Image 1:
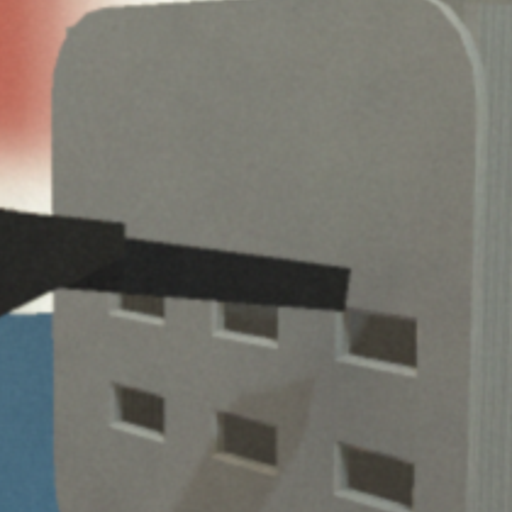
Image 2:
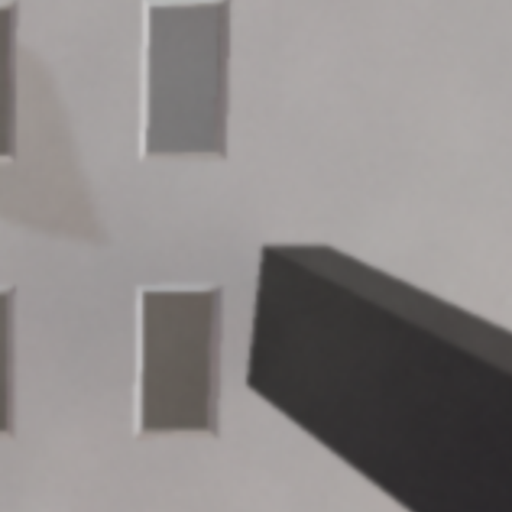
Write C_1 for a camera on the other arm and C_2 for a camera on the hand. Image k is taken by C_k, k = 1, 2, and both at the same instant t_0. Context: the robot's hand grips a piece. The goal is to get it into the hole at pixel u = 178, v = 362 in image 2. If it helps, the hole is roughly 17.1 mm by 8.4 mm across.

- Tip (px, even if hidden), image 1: [311, 284]
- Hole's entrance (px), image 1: [375, 340]
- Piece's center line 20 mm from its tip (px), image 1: [244, 276]
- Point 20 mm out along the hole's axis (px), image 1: [293, 354]
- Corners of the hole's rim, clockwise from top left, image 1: [339, 310], [413, 322], [412, 371], [338, 356]
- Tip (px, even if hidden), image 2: [281, 313]
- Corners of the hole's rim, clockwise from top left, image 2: [144, 291], [215, 291], [211, 432], [141, 432]
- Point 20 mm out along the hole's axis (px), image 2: [208, 379]
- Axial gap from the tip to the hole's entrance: 9 mm
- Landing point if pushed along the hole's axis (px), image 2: [263, 309]
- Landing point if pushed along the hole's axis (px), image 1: [348, 279]
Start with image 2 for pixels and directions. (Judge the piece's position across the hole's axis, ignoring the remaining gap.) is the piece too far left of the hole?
no
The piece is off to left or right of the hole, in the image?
Right
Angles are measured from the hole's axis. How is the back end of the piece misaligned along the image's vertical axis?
Tilted down
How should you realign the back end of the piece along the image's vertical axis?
Tilt it up
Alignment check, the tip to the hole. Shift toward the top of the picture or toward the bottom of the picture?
Down
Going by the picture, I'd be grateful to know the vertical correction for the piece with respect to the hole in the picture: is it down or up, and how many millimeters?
Down, 6 mm
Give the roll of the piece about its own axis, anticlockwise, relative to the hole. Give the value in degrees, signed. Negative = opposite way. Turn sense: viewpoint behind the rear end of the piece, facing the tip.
-2
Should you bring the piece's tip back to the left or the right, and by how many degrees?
The right, 10°
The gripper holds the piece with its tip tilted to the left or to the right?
The tip is tilted to the left.
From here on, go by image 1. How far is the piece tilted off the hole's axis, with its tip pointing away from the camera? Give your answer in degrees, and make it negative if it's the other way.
13
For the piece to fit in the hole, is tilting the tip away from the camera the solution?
No
